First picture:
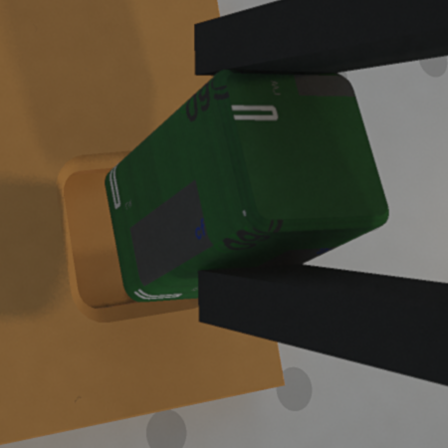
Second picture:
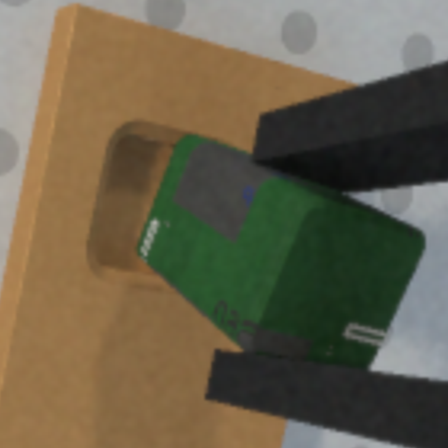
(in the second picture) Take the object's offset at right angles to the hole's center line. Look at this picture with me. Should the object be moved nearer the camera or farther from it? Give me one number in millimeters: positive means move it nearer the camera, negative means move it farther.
+0.6 mm

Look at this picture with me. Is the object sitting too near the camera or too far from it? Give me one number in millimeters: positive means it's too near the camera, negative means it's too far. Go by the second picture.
-0.6 mm

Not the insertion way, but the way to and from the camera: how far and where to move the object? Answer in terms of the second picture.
0.6 mm closer to the camera

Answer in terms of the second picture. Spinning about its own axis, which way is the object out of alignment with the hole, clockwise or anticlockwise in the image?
It's out clockwise.

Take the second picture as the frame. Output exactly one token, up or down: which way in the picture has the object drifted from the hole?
up

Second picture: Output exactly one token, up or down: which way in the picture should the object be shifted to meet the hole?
down

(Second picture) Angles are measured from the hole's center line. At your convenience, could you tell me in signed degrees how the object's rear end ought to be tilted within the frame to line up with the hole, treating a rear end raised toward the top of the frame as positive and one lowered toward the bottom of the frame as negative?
+12°

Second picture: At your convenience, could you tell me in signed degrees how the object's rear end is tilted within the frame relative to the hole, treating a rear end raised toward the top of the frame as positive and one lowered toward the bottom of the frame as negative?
-12°

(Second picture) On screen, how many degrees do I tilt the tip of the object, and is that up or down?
12°, down
